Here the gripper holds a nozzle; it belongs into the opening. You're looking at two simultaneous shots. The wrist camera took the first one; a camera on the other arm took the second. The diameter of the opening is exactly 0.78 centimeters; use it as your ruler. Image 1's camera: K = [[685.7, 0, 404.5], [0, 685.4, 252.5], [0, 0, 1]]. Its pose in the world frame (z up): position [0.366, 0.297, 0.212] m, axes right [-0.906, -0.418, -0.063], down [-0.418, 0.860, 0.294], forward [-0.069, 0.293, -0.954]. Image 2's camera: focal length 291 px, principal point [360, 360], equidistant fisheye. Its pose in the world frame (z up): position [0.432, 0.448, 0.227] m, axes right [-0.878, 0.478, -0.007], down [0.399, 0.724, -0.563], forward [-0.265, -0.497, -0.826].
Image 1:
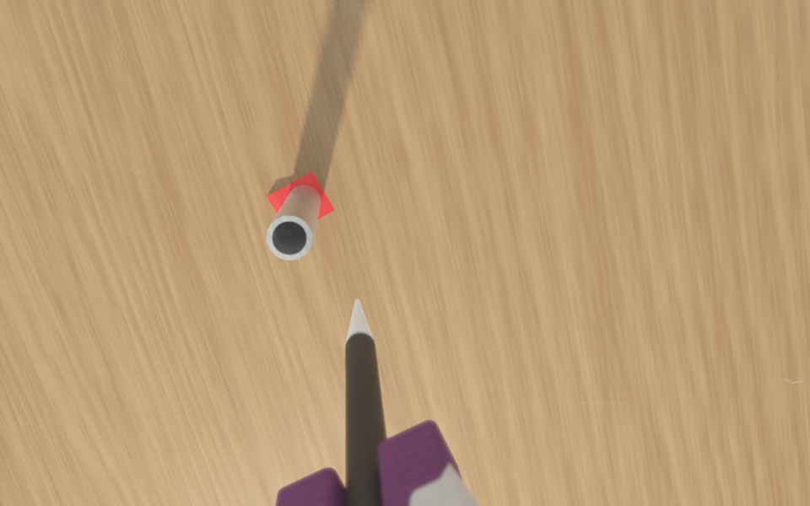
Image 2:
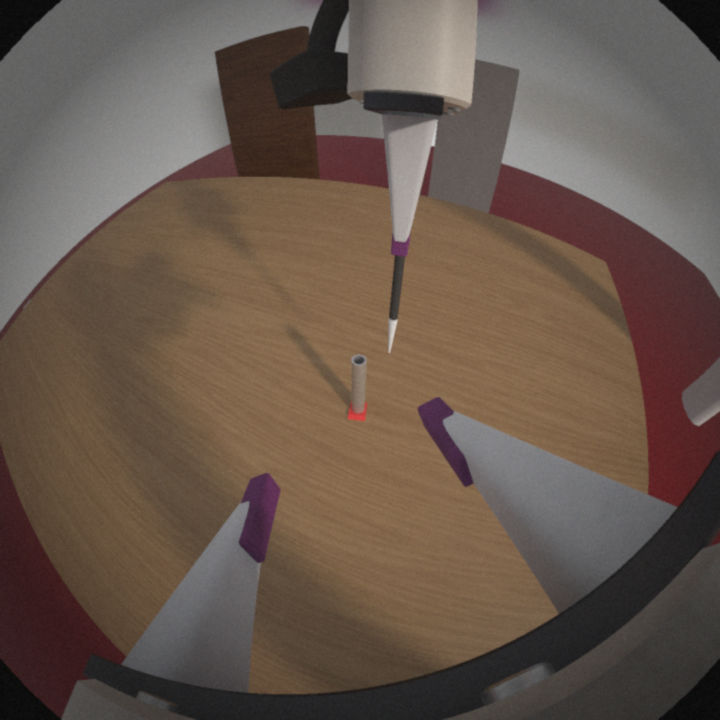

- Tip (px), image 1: [357, 301]
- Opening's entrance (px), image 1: [289, 238]
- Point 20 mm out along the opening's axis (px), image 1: [281, 257]
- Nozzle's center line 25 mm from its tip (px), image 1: [359, 338]
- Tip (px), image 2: [389, 352]
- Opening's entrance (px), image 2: [359, 360]
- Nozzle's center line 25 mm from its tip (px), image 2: [392, 323]
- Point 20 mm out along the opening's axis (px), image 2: [359, 338]
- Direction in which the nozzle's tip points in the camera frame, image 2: [-0.02, 0.69, 0.72]
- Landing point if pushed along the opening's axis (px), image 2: [388, 356]
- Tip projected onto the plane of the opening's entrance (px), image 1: [357, 296]
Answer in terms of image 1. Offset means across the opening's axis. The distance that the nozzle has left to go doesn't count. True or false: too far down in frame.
True
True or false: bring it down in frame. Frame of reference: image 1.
False
